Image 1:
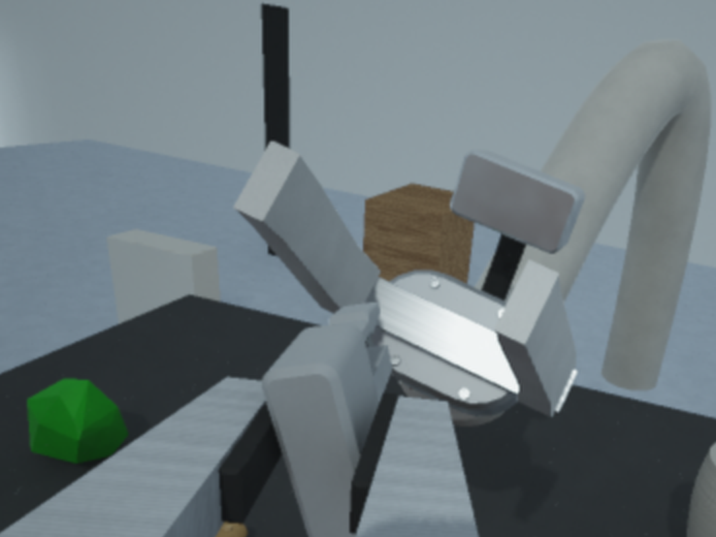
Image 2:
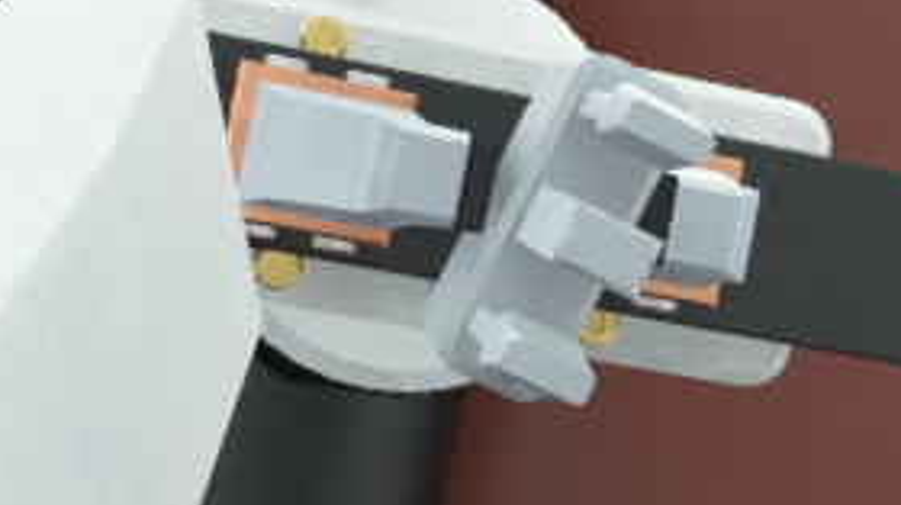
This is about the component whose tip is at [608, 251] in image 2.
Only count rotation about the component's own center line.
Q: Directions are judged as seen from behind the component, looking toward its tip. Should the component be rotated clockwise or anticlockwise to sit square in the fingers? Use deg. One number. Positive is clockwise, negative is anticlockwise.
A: 15.5
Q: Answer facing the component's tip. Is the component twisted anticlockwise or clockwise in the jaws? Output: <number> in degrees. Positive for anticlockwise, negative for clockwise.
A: -15.5
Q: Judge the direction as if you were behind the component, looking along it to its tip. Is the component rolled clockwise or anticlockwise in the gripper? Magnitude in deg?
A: anticlockwise, 15.5°
